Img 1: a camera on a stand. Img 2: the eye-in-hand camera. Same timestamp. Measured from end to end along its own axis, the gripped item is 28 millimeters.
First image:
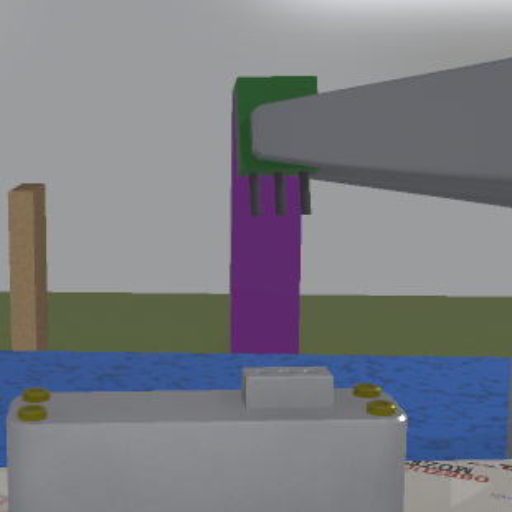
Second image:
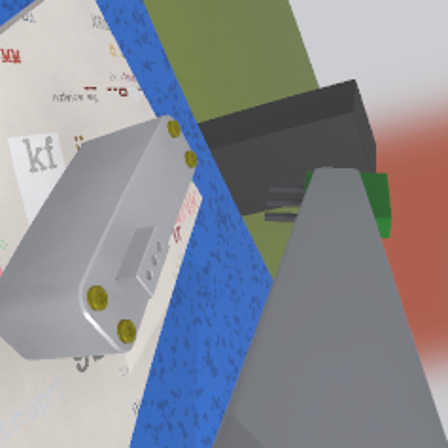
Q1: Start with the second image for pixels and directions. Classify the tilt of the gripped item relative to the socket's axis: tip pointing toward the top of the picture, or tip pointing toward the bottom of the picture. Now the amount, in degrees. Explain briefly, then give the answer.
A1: Tip at [267, 202]
20 mm back along its center line: [354, 204]
If it were straight, that would be at [350, 182]
The difference has a component of 21.2 px toward the bottom of the picture
At about 4.43 px/mm, that's 21.2 / 4.43 = 4.8 mm
Its back end leans asin(4.8 / 20) = 14° that way, so its tip points toward the top of the picture
Answer: up, 14 degrees
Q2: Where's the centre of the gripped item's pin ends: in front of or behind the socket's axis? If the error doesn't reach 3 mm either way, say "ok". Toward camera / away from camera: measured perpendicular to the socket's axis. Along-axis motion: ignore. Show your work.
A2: The second image: tip at [267, 202], socket at [154, 260]
The first image: tip at [281, 214], socket at [287, 371]
Let g be the gap along the axis, d the offset away from the second image's camera, and s the offset downward in the second image
s ≈ -8.0 mm
In the second image it looks 27.9 mm out along the axis: 0.84 g + 0.54 d + 0.02 s = 27.9
In the first image it looks -1.8 mm across the axis (right is positive): -0.87 d + 0.49 s = -1.8
Solving: g = 35.0 mm, d = -2.4 mm
Answer: ok
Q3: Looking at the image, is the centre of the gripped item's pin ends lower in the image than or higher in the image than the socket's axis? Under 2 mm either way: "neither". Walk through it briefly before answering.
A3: Tip at [267, 202], socket at [154, 260]
Gap along the axis ≈ 34.8 mm
Pushed straight in, it lands at [143, 230]
Its miss has a component of 31.2 px toward the top of the picture
Scale that way ≈ 3.91 px/mm
Offset = 31.2 / 3.91 = 8.0 mm
Answer: higher
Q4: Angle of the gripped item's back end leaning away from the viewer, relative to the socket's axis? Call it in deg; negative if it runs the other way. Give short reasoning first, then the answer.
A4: If it were straight, the gripped item would be seen about 70° from end-on
It's seen about 83° from end-on
Its back end leans 83 - 70 = 13° away from the viewer, so its tip points toward the viewer
Answer: 13
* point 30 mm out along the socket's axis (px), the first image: [289, 232]
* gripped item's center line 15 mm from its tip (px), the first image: [277, 142]
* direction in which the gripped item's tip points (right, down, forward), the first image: [0.03, 0.99, -0.15]
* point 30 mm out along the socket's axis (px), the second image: [259, 239]
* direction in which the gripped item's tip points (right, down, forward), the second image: [-1.00, -0.02, 0.00]
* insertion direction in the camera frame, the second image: [-0.95, 0.23, 0.20]
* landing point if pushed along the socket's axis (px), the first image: [277, 381]
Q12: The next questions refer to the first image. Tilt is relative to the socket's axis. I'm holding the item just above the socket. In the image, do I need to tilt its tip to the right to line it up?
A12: No
